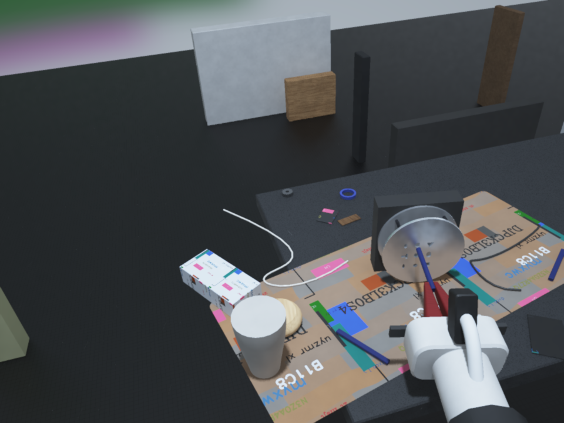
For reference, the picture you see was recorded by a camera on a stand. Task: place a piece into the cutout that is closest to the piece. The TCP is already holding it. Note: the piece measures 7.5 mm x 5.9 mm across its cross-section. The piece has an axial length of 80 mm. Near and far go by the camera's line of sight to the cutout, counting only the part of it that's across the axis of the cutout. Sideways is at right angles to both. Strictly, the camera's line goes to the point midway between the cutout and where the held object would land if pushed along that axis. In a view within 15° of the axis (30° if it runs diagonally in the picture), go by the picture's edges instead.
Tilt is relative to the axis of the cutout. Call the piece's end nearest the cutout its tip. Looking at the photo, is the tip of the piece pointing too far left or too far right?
It's pointing too far right.
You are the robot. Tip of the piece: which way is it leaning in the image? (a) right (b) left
a
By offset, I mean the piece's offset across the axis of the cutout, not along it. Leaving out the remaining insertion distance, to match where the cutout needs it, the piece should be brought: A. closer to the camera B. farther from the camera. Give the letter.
A
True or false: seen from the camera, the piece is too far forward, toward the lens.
False
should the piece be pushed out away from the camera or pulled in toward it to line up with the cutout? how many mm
pulled in toward the camera, 4.3 mm
